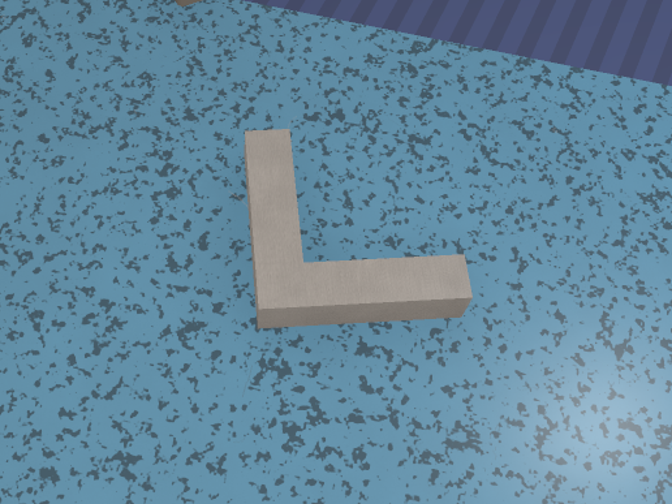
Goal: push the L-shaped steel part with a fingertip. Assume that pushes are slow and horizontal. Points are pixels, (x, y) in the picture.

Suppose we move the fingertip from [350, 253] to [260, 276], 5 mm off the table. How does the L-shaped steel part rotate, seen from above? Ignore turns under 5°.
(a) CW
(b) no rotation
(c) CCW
b
